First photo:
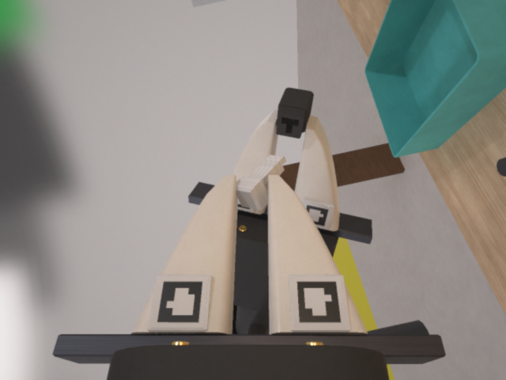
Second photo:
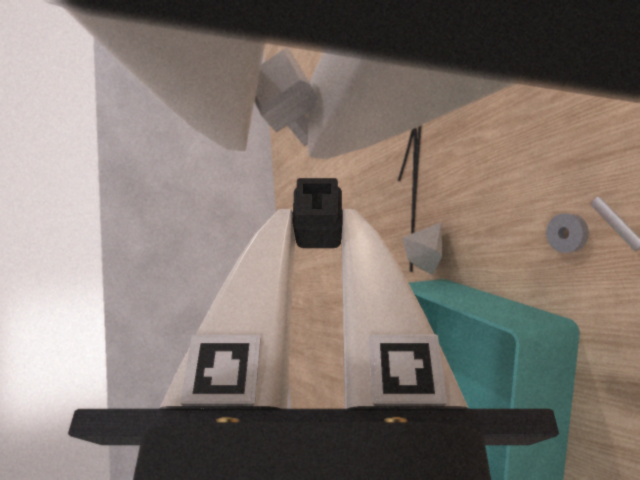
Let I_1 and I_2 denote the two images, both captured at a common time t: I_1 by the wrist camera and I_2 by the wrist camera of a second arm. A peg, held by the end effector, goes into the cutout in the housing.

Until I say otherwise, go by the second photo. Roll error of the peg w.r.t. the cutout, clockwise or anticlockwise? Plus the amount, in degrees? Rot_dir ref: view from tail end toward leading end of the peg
anticlockwise, 24.7°
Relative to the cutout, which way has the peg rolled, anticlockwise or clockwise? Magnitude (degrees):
anticlockwise, 24.7°
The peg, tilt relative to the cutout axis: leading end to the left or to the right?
right
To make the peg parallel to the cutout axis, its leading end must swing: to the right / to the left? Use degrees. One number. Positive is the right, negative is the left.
-19.7
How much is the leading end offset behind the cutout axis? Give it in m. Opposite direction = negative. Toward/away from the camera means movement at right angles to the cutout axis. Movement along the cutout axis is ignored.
0.000
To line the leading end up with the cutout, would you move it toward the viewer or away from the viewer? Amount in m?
0.000 m
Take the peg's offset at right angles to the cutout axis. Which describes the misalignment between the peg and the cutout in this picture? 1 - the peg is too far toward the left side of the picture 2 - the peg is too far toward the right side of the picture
2
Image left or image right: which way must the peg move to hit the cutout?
Image left
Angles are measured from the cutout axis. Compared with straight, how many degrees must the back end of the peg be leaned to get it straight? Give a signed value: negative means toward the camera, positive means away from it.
+4.4°
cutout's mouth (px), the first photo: [289, 126]
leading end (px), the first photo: [280, 162]
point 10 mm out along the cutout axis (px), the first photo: [285, 137]
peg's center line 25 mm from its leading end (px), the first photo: [245, 199]
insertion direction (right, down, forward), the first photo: [0.25, -0.67, 0.70]
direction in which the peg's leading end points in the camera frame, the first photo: [0.56, -0.62, 0.55]
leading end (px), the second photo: [320, 142]
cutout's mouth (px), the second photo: [317, 196]
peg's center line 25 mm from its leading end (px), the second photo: [272, 77]
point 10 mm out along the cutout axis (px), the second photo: [316, 178]
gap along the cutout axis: 0.027 m
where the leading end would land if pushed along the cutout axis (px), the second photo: [321, 196]
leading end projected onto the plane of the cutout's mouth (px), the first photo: [292, 127]
